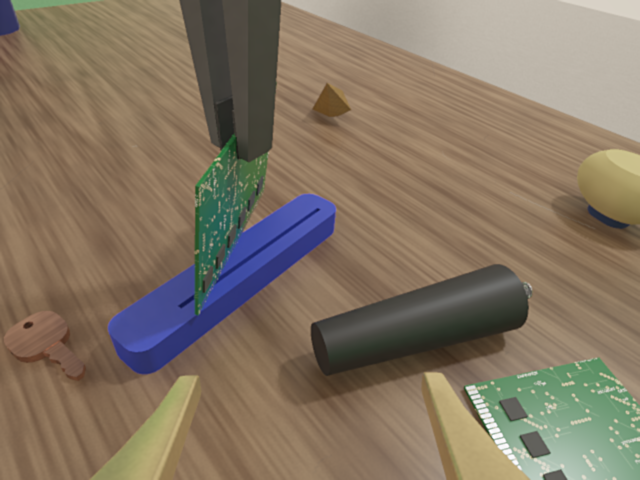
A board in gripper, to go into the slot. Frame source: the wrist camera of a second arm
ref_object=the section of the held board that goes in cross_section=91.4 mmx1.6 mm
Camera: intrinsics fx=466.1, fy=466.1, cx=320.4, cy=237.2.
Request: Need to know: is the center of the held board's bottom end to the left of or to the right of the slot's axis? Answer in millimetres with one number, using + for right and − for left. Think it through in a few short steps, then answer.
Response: Lower end at [234, 244], slot at [258, 251]
Gap along the axis ≈ 0.6 mm
Pushed straight in, it lands at [234, 245]
Its miss has a component of 23.2 px left
Scale that way ≈ 2.13 px/mm
Offset = 23.2 / 2.13 = 10.9 mm
So: -10.9

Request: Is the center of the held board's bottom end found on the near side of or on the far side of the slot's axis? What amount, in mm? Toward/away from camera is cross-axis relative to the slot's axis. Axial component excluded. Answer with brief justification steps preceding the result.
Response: Lower end at [234, 244], slot at [258, 251]
Gap along the axis ≈ 0.6 mm
Pushed straight in, it lands at [234, 245]
Its miss has a component of 8.0 px to the far side
Scale that way ≈ 1.38 px/mm
Offset = 8.0 / 1.38 = 5.8 mm
So: 5.8 mm to the far side

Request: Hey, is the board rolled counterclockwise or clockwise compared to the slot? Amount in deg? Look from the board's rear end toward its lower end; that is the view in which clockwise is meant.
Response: 27° counterclockwise

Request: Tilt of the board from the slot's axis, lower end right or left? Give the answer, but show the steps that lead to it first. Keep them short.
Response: Lower end at [234, 244]
30 mm back along its center line: [238, 193]
If it were straight, that would be at [229, 192]
The difference has a component of 8.5 px right
At about 2.33 px/mm, that's 8.5 / 2.33 = 3.6 mm
Its rear end leans asin(3.6 / 30) = 7° that way, so its lower end points left
So: left

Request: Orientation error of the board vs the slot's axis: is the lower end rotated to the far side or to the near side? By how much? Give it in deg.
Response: 2° to the far side

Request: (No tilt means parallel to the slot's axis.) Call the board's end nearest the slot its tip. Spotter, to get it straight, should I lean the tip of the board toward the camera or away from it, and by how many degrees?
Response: Toward the camera, 2°

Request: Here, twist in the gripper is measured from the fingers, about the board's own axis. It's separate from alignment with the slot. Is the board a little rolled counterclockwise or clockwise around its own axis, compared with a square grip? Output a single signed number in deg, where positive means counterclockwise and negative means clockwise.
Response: 27
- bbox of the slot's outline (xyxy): [180, 208, 319, 306]
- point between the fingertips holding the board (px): [241, 149]
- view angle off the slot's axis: 48°
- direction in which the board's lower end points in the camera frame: [-0.18, 0.74, 0.64]
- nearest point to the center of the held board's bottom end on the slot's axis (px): [258, 250]
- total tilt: 7°
